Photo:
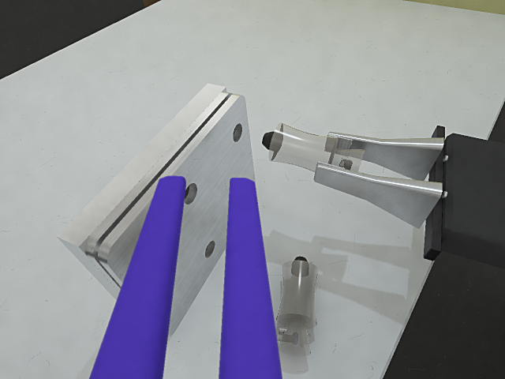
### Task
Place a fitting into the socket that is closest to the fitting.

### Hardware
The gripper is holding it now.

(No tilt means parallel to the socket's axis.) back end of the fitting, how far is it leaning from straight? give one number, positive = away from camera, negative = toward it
+4°
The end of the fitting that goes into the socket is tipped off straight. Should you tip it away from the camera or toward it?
away
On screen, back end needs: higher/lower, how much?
Higher, 2°
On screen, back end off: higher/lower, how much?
Lower, 2°
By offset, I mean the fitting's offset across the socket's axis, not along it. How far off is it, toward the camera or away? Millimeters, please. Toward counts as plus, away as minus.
+5.3 mm
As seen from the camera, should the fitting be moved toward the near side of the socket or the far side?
far
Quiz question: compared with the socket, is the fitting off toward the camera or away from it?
Toward it
